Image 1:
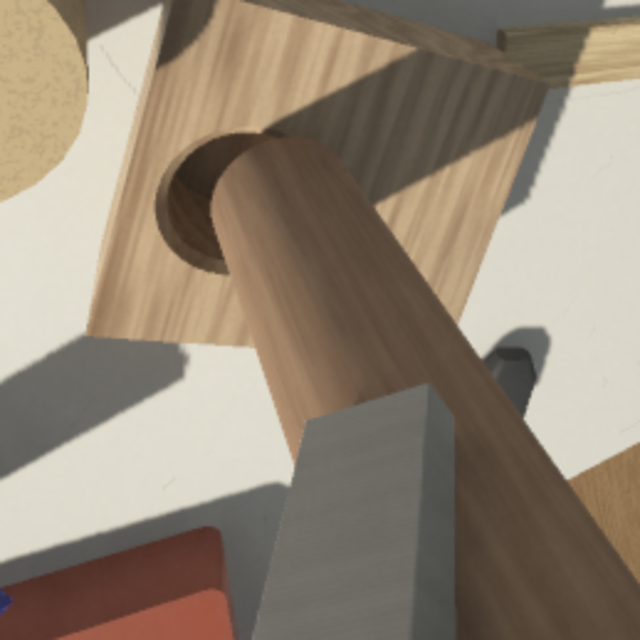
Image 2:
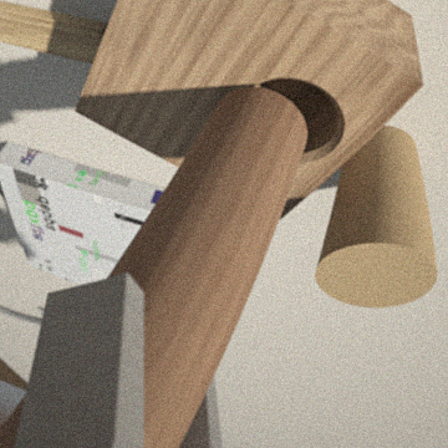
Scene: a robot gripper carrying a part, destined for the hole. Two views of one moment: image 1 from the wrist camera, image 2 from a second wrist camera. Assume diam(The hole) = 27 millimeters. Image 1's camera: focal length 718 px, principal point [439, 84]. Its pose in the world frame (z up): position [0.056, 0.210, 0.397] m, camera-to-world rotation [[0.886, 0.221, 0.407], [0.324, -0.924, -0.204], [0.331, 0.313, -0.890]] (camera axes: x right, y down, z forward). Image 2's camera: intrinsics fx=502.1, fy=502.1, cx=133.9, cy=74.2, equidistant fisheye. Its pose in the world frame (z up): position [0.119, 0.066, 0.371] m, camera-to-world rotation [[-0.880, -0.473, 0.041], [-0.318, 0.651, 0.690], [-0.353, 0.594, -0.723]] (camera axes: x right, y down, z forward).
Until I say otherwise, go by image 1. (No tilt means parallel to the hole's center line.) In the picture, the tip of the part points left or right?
left
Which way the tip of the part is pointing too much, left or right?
It points too much to the left.
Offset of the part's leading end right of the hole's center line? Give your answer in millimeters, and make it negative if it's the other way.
6.8
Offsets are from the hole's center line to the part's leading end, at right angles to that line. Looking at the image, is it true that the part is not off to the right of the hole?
No
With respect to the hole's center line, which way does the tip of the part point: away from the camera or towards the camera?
towards
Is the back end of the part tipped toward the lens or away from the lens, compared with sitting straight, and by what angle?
Away from the lens, 5°
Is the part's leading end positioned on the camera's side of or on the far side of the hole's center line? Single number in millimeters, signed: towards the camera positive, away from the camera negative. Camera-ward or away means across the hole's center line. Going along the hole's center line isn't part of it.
0.4
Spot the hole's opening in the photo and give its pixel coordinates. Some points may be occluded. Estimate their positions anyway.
[243, 203]
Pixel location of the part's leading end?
[280, 195]
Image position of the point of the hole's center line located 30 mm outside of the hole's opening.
[261, 295]
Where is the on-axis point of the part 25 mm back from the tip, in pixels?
[320, 274]
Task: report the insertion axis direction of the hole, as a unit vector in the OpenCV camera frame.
[-0.33, -0.31, 0.89]
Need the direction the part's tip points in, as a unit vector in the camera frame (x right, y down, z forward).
[-0.44, -0.37, 0.82]
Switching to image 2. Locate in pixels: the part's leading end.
[261, 125]
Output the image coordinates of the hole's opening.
[287, 123]
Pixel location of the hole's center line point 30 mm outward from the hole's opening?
[268, 212]
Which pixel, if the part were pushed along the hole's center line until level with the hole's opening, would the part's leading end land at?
[262, 121]
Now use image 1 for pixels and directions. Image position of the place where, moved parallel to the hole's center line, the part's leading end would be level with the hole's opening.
[279, 191]
